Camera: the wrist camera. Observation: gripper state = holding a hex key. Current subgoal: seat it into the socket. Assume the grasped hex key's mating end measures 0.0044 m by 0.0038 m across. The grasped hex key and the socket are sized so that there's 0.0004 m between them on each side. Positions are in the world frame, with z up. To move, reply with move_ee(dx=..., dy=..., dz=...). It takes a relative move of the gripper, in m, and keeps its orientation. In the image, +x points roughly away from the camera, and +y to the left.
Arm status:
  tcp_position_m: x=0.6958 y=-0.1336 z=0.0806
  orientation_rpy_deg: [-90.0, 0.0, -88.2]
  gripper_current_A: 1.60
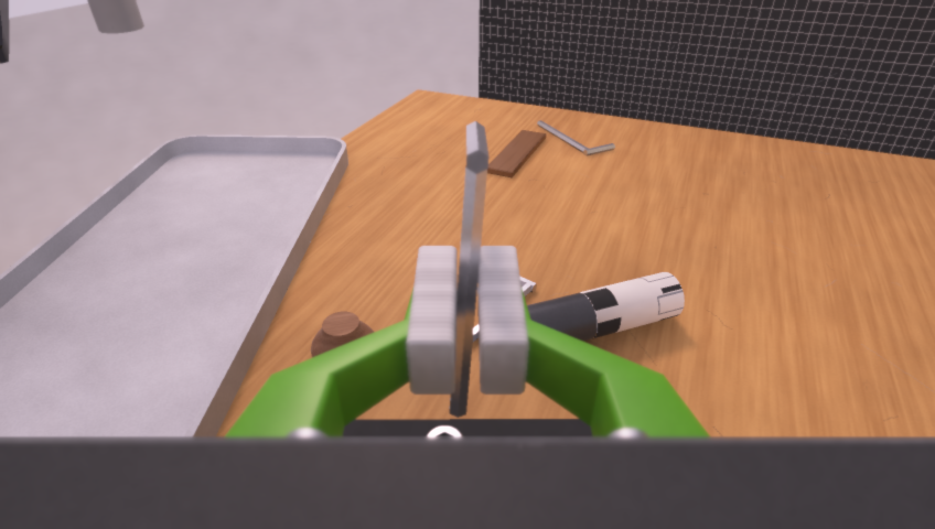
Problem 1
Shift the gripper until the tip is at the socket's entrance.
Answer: move_ee(dx=-0.0008, dy=0.0032, dz=-0.0092)

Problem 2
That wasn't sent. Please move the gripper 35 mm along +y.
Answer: move_ee(dx=0.0000, dy=0.0350, dz=0.0000)
